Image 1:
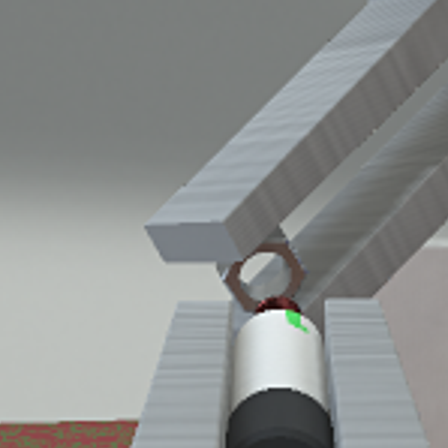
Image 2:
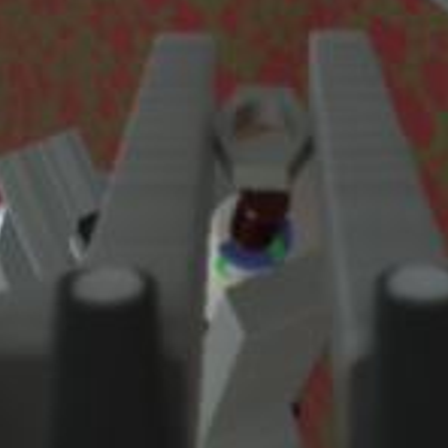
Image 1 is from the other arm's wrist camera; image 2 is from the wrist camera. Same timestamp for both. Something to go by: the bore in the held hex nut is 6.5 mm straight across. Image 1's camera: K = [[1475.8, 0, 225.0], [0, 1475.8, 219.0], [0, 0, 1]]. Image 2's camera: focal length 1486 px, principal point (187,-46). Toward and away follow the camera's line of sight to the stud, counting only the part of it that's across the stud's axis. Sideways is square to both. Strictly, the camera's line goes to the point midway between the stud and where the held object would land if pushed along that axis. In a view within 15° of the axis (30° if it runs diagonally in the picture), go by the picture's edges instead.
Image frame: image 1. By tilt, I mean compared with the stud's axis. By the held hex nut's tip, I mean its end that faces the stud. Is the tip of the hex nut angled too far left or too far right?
Too far right
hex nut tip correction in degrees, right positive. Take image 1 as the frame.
-10.3
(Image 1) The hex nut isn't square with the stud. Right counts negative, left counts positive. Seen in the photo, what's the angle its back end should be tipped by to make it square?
-10.3°
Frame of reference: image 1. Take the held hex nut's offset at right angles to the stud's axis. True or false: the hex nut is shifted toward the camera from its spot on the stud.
True
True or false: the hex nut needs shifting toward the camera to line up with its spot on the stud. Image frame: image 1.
False
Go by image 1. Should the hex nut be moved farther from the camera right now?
Yes
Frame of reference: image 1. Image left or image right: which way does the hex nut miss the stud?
Image left
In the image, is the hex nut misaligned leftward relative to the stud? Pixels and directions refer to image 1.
Yes
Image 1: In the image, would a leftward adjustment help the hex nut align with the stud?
No
